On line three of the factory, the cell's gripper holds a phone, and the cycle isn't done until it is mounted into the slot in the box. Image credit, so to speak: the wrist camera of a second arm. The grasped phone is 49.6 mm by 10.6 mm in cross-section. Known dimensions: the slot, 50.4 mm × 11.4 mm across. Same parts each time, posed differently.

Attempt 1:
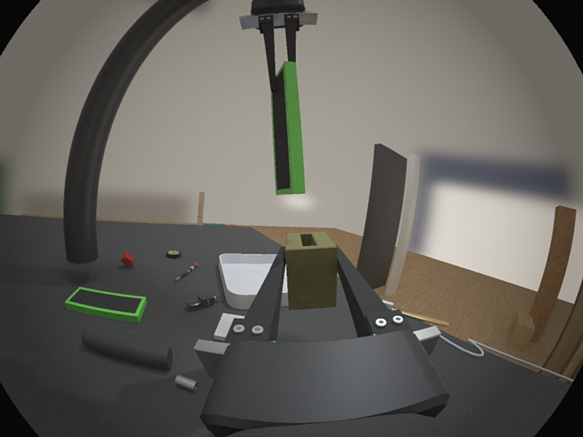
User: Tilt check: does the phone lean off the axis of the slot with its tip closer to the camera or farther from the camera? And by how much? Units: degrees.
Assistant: 0°
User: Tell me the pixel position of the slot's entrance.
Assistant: [307, 238]
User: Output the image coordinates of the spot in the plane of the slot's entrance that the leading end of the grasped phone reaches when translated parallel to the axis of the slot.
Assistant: [291, 237]

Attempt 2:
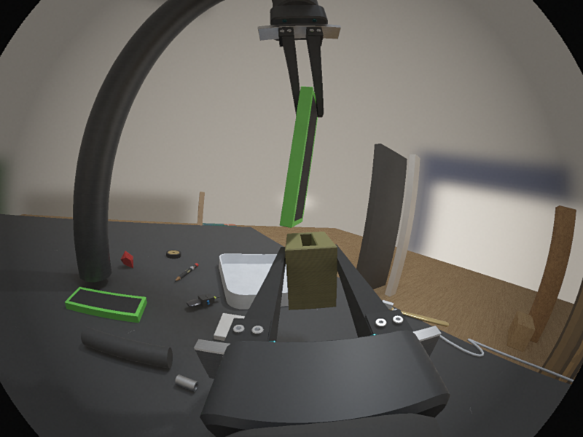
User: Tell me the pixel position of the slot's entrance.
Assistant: [307, 238]
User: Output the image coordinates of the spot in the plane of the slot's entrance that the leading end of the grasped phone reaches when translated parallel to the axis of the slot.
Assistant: [292, 237]

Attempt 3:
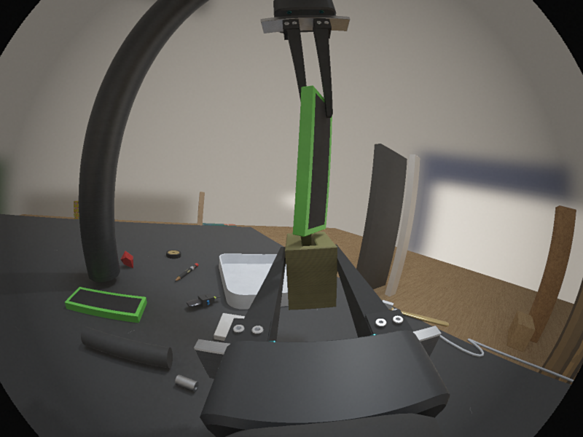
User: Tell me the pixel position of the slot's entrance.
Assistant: [307, 238]
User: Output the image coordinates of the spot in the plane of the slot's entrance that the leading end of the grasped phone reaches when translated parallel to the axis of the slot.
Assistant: [311, 238]

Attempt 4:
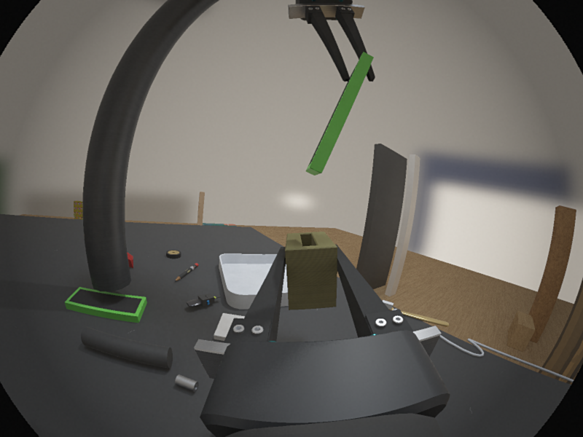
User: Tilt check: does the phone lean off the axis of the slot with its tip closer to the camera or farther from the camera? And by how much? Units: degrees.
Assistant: farther, 1°
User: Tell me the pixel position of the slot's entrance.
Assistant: [307, 238]
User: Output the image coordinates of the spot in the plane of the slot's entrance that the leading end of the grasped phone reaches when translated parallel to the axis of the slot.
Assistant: [315, 238]

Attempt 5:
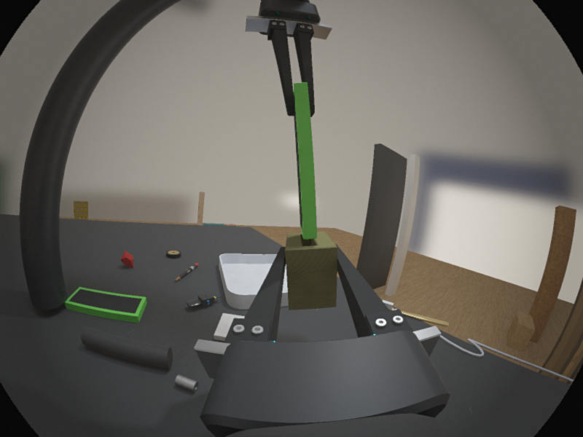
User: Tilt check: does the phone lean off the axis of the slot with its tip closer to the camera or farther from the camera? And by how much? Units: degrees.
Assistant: farther, 2°
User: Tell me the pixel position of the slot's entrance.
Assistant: [307, 238]
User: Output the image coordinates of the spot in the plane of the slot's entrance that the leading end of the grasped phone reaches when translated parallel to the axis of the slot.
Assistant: [307, 239]

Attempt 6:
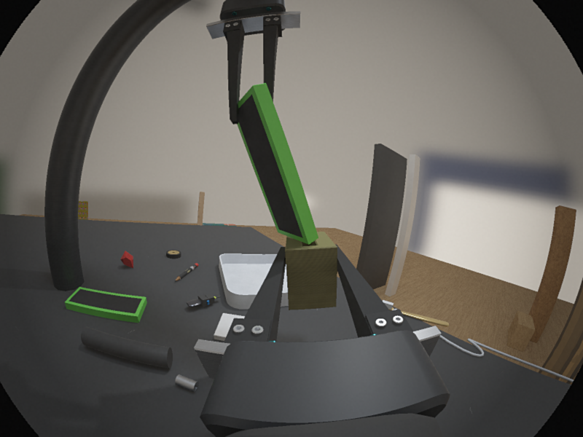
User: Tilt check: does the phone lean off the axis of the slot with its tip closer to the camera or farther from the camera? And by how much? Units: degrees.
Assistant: farther, 14°
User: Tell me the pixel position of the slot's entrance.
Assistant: [307, 238]
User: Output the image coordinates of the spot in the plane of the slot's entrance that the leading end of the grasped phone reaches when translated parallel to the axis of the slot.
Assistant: [296, 240]

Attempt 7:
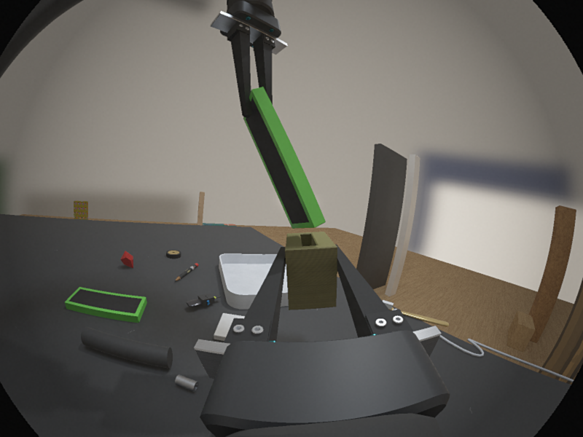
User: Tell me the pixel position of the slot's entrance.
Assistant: [307, 238]
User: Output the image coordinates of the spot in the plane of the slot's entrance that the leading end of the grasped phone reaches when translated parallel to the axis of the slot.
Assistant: [307, 239]

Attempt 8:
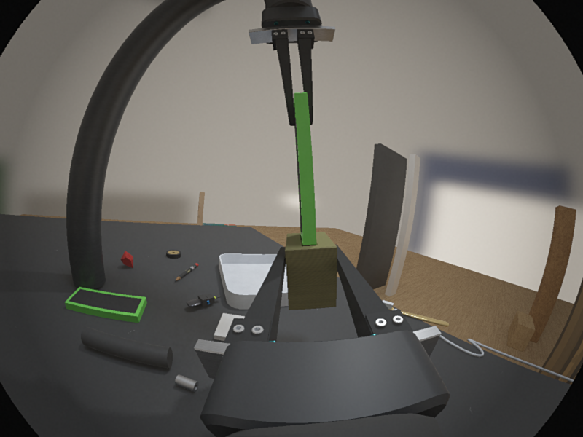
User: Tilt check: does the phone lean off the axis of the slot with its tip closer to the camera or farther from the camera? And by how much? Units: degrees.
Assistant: 0°
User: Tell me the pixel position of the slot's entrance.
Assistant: [307, 238]
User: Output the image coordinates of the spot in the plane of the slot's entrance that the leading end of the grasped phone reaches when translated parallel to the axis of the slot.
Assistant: [307, 238]
